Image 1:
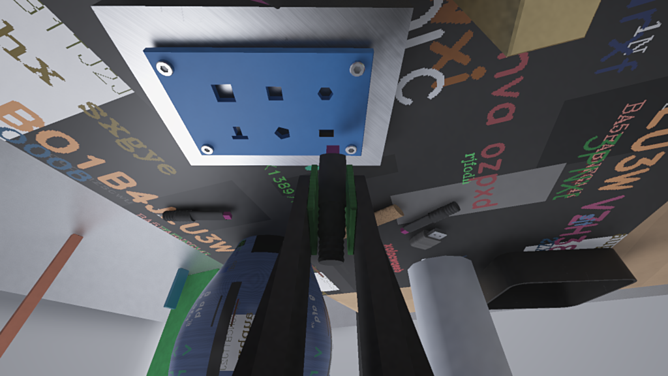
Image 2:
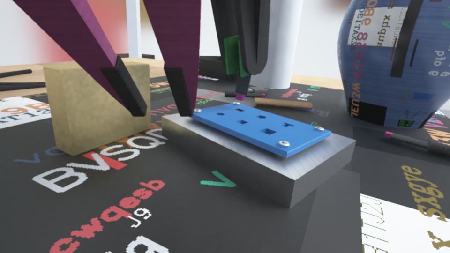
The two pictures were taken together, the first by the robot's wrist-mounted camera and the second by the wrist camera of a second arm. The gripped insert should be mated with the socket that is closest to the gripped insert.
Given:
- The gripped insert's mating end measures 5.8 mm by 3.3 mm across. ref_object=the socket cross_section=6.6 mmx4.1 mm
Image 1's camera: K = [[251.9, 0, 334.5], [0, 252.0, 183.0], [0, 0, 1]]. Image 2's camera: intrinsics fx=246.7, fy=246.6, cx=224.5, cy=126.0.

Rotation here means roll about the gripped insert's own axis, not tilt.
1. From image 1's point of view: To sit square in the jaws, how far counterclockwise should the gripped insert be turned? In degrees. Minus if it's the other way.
-0.1
